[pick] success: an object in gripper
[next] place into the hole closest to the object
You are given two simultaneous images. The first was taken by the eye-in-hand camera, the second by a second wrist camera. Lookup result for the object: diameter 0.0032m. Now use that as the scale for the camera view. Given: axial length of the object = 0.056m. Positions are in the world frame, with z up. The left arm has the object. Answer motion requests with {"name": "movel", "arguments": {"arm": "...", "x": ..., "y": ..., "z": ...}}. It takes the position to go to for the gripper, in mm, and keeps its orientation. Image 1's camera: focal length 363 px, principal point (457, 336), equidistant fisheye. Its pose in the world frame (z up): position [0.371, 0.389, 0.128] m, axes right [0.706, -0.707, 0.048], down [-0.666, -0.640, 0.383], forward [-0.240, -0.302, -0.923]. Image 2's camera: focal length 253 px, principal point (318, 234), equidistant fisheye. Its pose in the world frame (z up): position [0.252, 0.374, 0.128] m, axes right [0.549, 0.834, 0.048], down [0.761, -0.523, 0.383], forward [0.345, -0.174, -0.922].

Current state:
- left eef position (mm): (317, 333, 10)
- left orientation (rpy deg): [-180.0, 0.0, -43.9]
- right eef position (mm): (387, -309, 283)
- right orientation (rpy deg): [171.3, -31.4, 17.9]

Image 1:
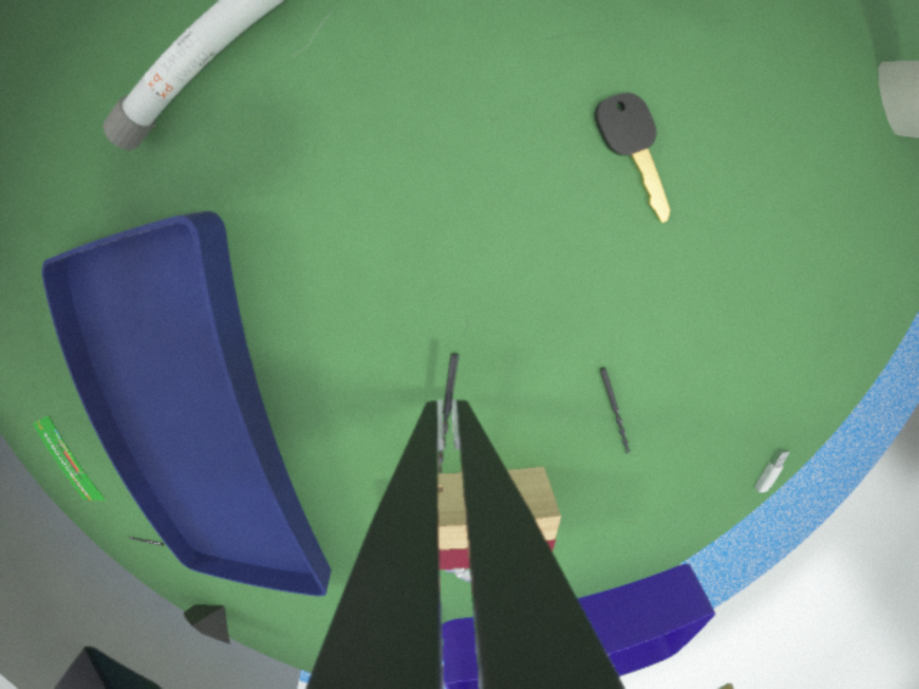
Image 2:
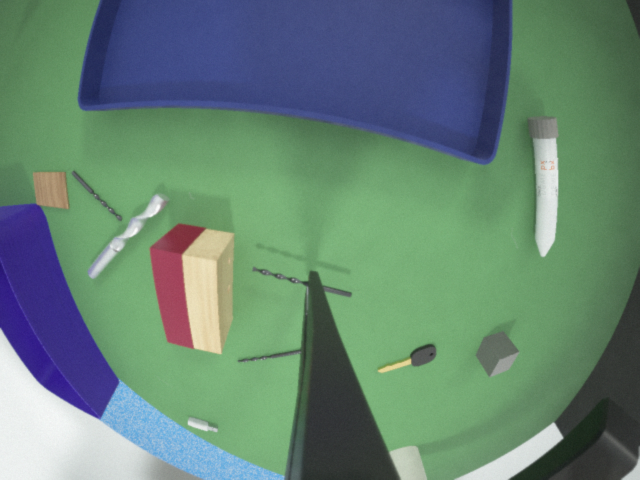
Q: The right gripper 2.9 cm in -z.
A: {"name": "movel", "arguments": {"arm": "right", "x": 387, "y": -309, "z": 254}}

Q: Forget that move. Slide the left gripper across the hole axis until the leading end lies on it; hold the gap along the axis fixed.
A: {"name": "movel", "arguments": {"arm": "left", "x": 317, "y": 333, "z": 7}}
